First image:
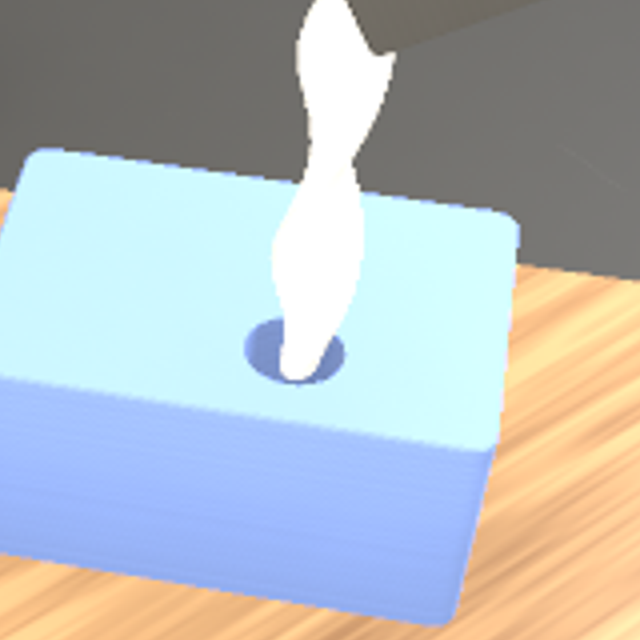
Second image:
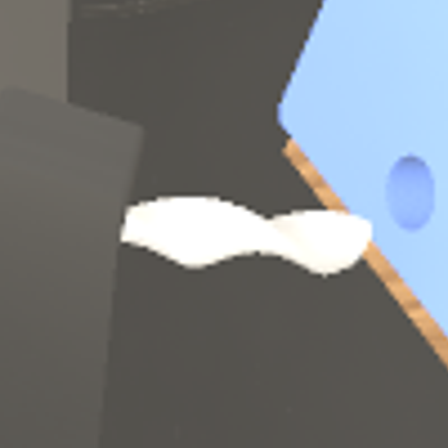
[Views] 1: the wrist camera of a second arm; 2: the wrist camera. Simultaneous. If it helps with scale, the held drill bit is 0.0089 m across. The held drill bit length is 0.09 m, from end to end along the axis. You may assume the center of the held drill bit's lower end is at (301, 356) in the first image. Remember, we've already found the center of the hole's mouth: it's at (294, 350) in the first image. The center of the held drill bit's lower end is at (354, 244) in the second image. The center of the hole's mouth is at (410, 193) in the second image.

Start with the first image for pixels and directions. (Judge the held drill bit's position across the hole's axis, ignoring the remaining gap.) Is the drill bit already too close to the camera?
Yes
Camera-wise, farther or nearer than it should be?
Nearer
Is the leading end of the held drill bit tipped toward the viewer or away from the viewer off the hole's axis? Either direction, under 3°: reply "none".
toward
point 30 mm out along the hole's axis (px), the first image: (327, 119)
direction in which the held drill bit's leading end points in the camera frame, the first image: [-0.03, 0.75, 0.66]
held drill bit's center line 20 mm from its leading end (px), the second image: (244, 235)
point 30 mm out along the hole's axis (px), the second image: (236, 193)
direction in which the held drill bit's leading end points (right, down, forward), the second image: [0.78, 0.18, 0.60]
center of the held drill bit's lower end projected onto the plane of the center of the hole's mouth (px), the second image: (391, 243)
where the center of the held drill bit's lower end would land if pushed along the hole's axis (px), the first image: (294, 405)
